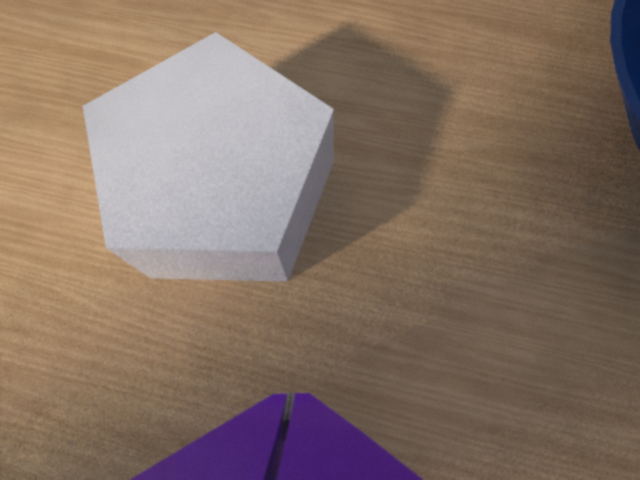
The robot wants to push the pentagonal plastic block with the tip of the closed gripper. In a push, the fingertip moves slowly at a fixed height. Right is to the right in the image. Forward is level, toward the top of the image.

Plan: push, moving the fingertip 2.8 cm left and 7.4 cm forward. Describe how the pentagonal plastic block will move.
It slides along with almost no turn.

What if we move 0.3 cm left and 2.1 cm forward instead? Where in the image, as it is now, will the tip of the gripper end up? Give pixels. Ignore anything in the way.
(283, 333)
